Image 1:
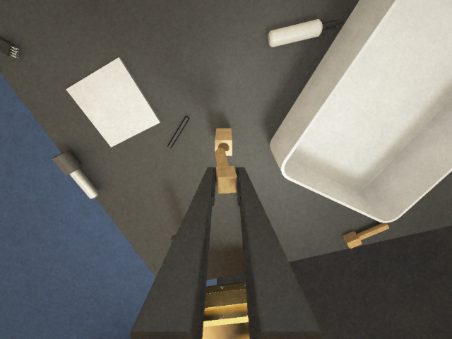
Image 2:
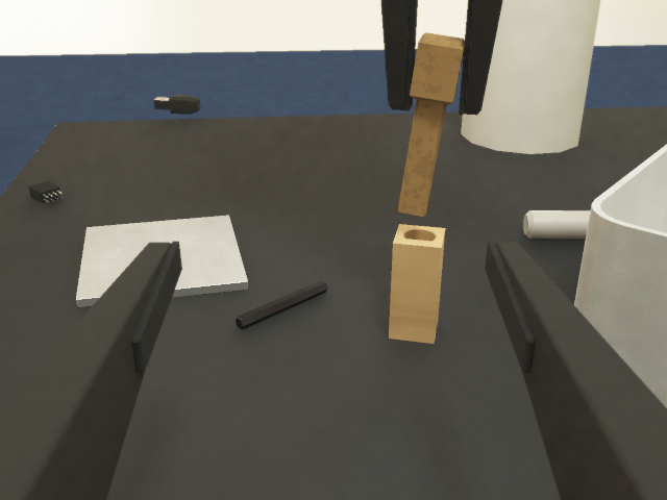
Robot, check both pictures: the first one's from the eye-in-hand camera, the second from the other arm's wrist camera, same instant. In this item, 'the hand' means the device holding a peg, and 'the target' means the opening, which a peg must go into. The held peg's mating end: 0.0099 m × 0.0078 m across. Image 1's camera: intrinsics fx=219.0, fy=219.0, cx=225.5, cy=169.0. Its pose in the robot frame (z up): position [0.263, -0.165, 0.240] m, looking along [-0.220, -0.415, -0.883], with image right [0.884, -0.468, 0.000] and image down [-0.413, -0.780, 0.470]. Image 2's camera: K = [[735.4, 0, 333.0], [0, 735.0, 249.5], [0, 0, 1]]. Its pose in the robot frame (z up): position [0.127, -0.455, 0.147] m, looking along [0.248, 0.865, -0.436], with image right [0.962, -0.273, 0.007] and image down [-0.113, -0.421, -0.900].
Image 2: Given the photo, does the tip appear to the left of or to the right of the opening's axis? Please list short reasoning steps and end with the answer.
Tip at (412,211), opening at (419,235)
Gap along the axis ≈ 9.3 mm
Pushed straight in, it lands at (410,235)
Its miss has a component of 9.1 px to the left
Scale that way ≈ 2.85 px/mm
Offset = 9.1 / 2.85 = 3.2 mm
=> left

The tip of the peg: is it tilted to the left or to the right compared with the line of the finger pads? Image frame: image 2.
left

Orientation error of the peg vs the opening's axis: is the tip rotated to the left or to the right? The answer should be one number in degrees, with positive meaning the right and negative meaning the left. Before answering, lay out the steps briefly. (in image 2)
Tip at (412,211)
50 mm back along its center line: (437,68)
If it were straight, that would be at (420,66)
The difference has a component of 17.4 px to the right
At about 3.18 px/mm, that's 17.4 / 3.18 = 5.5 mm
Its rear end leans asin(5.5 / 50) = 6° that way, so its tip points to the left
=> -6

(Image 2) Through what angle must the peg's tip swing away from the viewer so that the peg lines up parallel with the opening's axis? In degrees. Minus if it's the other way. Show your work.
If it were straight, the peg would be seen about 67° from end-on
It's seen about 67° from end-on
Its rear end leans 67 - 67 = 0°
=> 0

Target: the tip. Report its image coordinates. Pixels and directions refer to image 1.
(220,152)

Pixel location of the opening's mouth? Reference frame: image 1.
(223,148)

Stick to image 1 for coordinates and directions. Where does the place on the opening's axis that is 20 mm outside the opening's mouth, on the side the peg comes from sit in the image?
(223,156)

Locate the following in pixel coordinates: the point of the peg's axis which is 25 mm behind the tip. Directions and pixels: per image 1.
(222,164)

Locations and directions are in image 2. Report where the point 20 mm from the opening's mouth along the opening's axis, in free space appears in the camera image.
(423,182)

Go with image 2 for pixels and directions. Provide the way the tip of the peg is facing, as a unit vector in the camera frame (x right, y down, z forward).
[-0.11, 0.88, 0.46]

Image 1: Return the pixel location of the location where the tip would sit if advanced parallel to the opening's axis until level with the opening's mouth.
(220,148)

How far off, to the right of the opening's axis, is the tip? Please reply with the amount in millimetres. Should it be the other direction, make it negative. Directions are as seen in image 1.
-3.1

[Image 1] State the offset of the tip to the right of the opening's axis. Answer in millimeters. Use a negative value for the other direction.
-3.1
